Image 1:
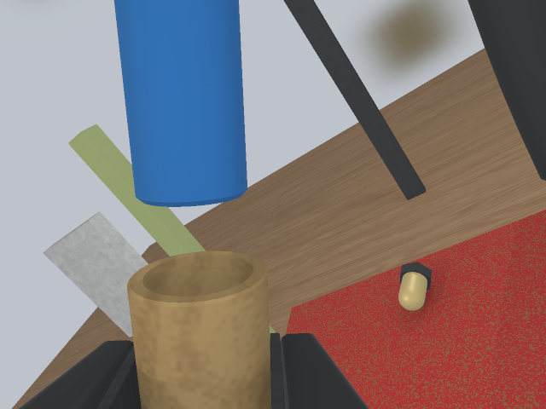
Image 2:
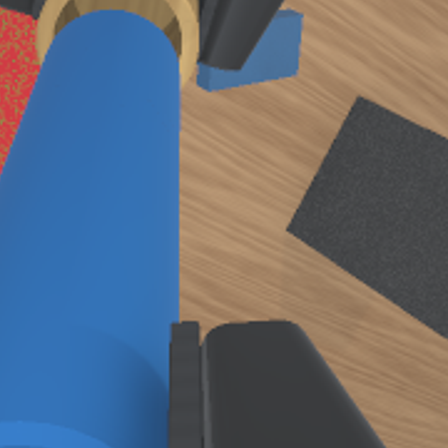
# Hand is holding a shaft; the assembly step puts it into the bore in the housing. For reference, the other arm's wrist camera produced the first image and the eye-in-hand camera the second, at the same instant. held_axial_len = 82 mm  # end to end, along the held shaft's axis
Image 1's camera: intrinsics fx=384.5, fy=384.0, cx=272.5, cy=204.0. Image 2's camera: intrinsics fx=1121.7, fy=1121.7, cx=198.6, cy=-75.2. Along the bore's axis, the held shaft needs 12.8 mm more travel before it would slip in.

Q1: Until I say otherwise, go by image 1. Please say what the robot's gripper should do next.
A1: It's lined up and straight, so guide it straight in.
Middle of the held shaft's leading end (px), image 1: (193, 196)
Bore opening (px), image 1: (199, 272)
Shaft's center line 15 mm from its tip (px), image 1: (185, 97)
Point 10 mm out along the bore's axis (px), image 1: (194, 213)
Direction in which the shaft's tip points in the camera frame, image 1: [0.03, 0.98, 0.21]
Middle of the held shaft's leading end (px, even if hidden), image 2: (111, 73)
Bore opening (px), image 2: (117, 42)
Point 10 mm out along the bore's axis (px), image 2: (113, 66)
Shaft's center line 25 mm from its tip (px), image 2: (97, 152)
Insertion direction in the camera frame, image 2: [-0.02, -0.20, 0.98]
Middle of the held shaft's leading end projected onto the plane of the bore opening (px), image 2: (117, 42)
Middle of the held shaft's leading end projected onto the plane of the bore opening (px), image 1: (199, 272)
